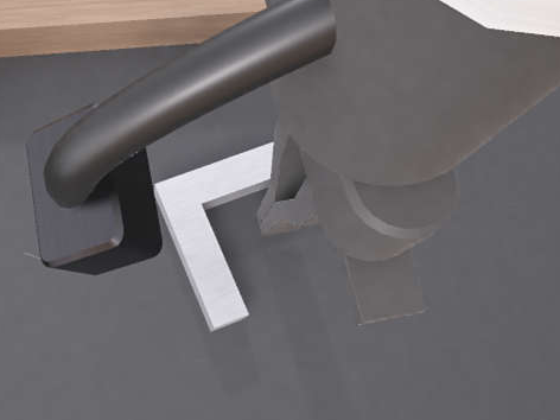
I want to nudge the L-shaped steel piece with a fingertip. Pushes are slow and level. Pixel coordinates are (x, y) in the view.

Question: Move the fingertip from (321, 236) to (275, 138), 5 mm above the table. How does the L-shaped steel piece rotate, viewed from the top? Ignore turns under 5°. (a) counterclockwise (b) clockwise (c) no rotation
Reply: a
